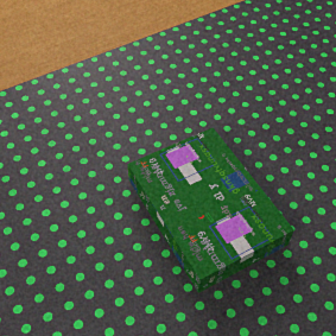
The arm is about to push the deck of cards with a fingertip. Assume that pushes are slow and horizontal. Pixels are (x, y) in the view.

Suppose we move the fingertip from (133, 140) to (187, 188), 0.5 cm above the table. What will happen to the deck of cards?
It slides along with almost no turn.
